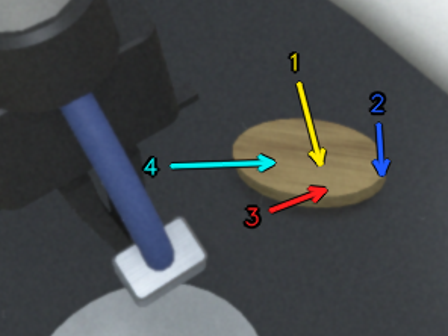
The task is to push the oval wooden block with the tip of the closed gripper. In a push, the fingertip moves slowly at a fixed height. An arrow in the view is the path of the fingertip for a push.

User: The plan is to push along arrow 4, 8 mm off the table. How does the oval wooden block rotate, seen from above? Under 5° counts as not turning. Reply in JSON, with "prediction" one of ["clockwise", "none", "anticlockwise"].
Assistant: {"prediction": "none"}
